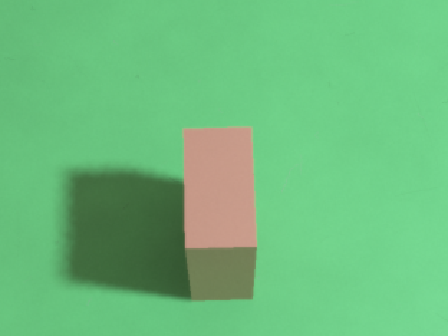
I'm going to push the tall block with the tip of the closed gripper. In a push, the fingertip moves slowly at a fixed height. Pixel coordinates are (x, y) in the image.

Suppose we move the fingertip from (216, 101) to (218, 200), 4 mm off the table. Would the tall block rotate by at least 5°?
No.
